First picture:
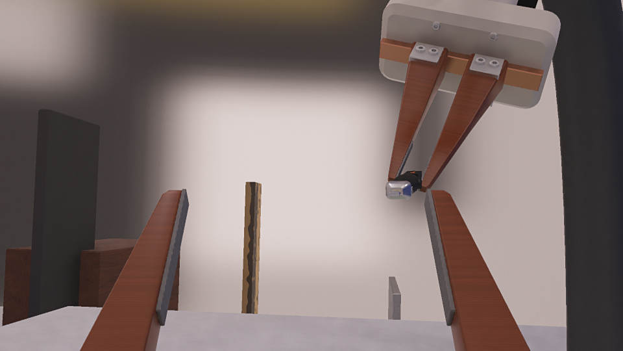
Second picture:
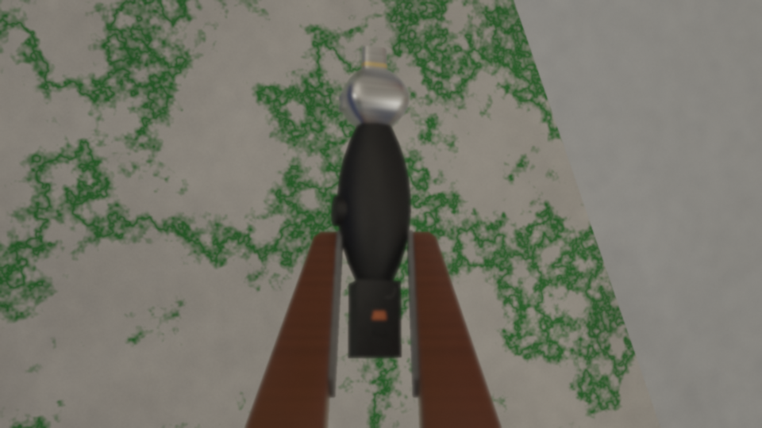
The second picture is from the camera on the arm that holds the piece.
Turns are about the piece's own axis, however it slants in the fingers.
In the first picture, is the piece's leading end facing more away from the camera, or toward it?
toward
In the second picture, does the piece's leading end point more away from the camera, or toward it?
away
